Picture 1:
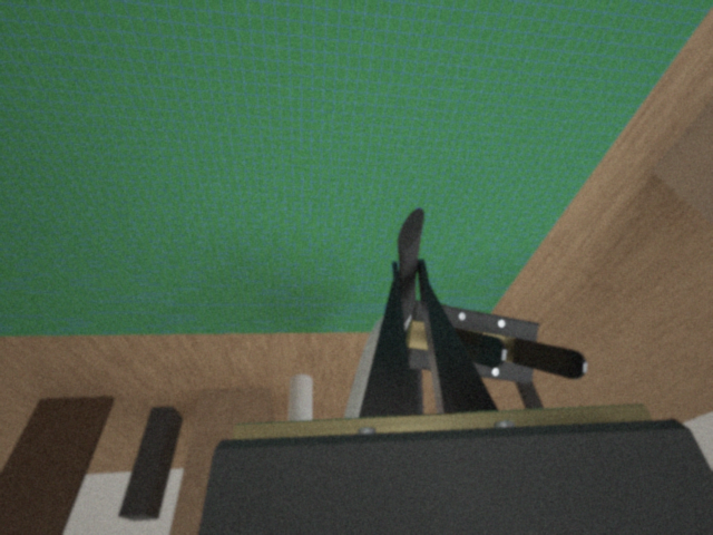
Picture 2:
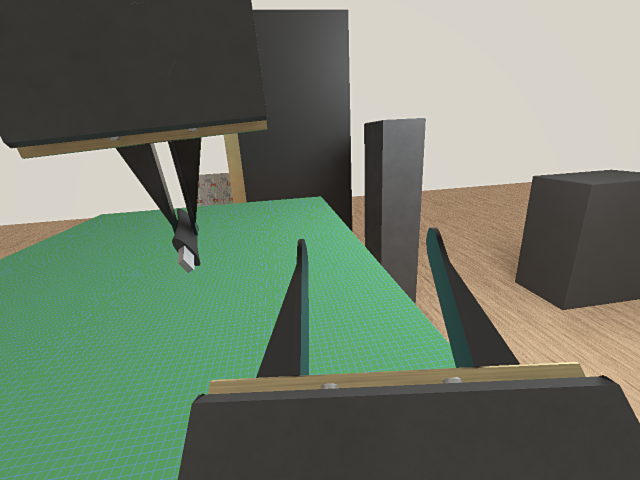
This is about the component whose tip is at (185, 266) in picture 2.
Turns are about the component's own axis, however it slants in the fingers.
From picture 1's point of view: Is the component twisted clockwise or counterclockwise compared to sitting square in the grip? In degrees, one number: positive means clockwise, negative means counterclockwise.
25
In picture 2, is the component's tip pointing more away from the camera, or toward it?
toward
